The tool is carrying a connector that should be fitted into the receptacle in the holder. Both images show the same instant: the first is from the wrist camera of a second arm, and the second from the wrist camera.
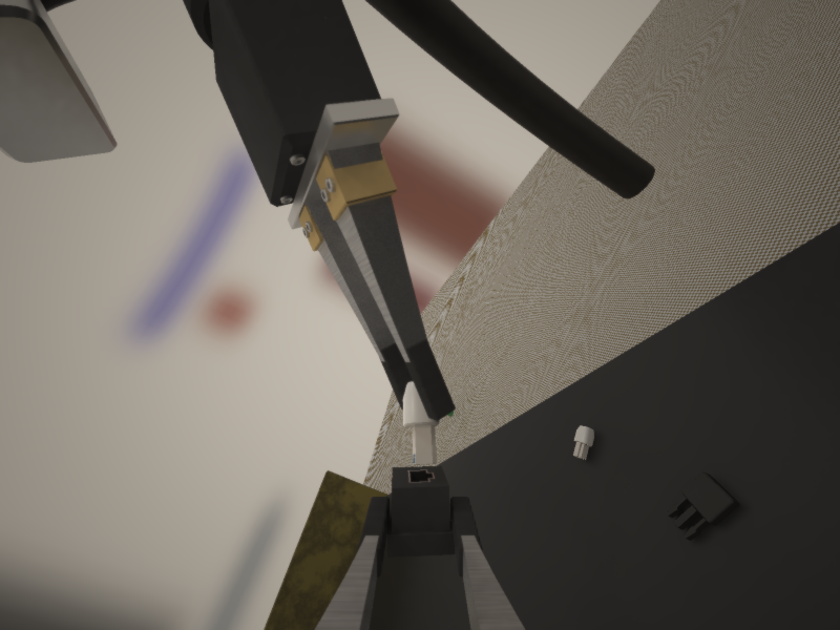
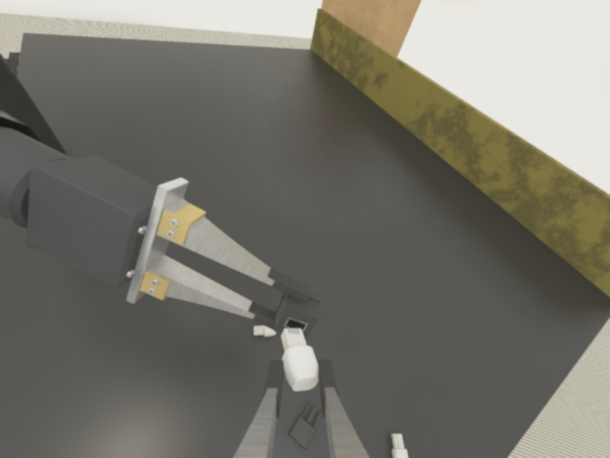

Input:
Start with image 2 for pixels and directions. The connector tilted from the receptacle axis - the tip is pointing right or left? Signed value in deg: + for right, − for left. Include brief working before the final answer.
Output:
Tip at (291, 332)
30 mm back along its center line: (304, 379)
If it were straight, that would be at (287, 377)
The difference has a component of 16.6 px right
At about 1.89 px/mm, that's 16.6 / 1.89 = 8.8 mm
Its back end leans asin(8.8 / 30) = 17° that way, so its tip points left
Answer: -17
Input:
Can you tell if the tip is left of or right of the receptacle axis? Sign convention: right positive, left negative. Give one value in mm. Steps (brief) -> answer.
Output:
Tip at (291, 332), receptacle at (295, 325)
Gap along the axis ≈ 5.3 mm
Pushed straight in, it lands at (291, 325)
Its miss has a component of 4.3 px left
Scale that way ≈ 1.53 px/mm
Offset = 4.3 / 1.53 = 2.8 mm
Answer: -2.8
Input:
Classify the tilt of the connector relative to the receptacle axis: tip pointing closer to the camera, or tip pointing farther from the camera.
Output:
Closer
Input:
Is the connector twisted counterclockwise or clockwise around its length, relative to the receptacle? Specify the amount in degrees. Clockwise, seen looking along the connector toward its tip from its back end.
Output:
Counterclockwise, 3°
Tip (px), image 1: (422, 464)
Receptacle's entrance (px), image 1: (418, 476)
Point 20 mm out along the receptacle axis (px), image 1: (418, 426)
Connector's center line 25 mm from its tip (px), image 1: (420, 402)
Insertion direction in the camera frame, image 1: [0.01, 1.00, -0.09]
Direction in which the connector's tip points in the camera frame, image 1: [0.04, 0.92, -0.40]
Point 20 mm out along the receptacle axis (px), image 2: (294, 351)
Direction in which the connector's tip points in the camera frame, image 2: [-0.28, -0.50, 0.82]
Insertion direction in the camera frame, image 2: [0.00, -0.42, 0.91]
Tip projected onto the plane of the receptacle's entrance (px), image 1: (422, 478)
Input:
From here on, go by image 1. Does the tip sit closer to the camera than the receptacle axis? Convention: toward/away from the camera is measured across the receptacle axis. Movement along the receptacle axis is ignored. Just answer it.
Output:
Yes
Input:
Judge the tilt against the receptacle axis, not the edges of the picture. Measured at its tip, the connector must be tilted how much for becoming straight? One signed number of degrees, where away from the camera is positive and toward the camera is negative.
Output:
+18°
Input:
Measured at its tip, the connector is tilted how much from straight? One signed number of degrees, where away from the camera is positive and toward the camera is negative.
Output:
-18°
